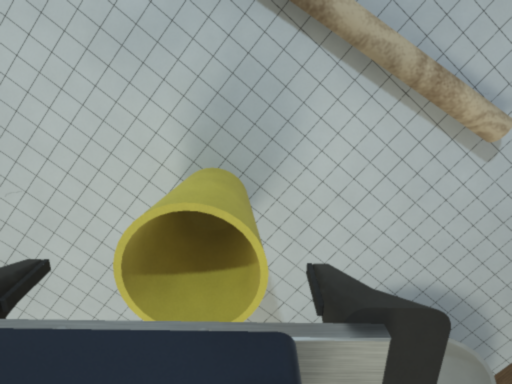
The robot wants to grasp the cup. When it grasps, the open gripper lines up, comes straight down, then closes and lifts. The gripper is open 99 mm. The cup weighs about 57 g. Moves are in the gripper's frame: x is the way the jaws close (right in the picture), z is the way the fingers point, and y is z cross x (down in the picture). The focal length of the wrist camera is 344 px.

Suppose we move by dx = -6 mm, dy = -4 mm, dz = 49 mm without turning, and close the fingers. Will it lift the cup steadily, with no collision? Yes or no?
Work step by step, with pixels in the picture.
Open fingertips: [91, 207] and [282, 210]
Their height above the table: 58 mm
Way in: clear.
The fingers overlap it by 34 mm from their tips.
Width at the pads: 60 mm
Once gripped, the pads press on it about 15° from head-on.
Weight: about 57 g
Center of mass: [205, 228], 18 mm horizontally from the middle of where it's gripped
The pads can hold that.
Answer: Yes
